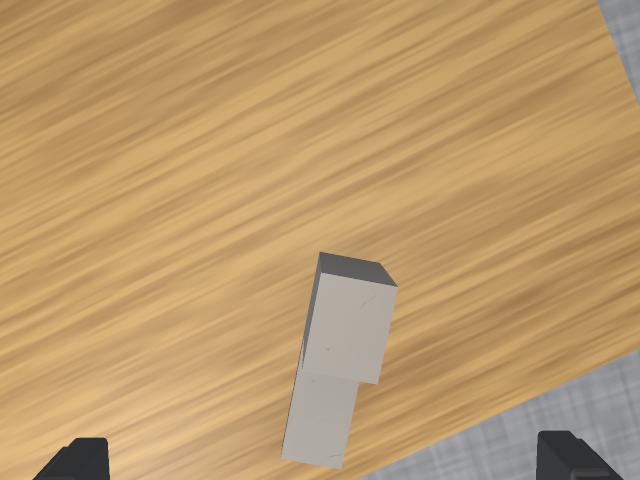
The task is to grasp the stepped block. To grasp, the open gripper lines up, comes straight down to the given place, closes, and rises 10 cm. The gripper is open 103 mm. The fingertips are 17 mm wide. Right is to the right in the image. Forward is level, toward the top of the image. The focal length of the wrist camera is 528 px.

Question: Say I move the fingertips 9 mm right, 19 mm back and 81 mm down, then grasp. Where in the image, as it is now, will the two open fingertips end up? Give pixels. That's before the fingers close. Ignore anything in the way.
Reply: (213, 407) and (472, 403)

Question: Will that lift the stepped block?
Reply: No.
